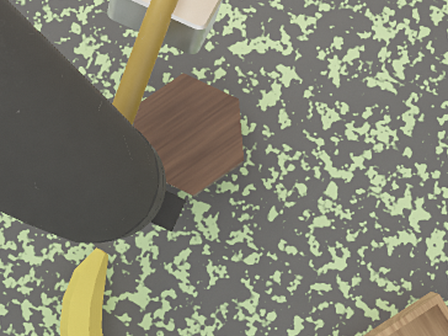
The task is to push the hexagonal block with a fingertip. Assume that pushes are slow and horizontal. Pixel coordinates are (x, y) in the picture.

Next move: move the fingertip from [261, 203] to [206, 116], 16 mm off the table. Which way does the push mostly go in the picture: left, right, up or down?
up

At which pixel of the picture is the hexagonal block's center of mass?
[189, 136]

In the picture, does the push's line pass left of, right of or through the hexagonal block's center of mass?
Right of it

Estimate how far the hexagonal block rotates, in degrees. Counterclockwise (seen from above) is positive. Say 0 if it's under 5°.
42
